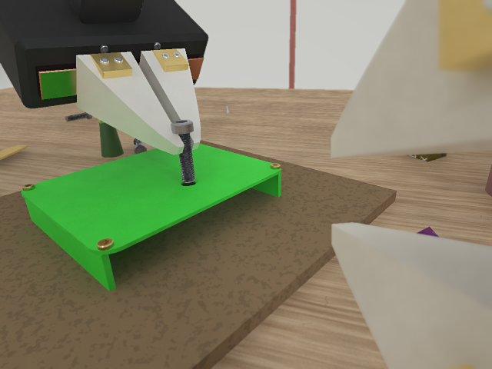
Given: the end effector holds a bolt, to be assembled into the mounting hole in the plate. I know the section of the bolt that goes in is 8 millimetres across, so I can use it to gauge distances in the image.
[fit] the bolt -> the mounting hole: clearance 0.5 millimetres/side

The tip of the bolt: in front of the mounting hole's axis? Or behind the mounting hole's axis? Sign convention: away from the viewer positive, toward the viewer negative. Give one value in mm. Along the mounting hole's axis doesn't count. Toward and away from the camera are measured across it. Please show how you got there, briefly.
Bottom at [188, 180], mounting hole at [188, 181]
Gap along the axis ≈ 1.9 mm
Pushed straight in, it lands at [189, 183]
Its miss has a component of 1.7 px toward the viewer
Scale that way ≈ 0.65 px/mm
Offset = 1.7 / 0.65 = 2.6 mm
=> -2.6
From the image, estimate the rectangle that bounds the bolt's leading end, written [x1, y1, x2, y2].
[182, 178, 195, 183]
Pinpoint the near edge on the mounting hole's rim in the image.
[188, 184]
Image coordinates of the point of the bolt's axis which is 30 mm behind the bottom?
[182, 131]
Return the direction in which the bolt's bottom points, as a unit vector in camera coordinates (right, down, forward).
[0.05, 0.92, 0.38]
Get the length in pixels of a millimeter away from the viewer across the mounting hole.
0.6
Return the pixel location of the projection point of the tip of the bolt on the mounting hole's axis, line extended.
[188, 179]
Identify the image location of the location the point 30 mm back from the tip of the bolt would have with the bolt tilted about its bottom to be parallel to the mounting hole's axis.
[183, 131]
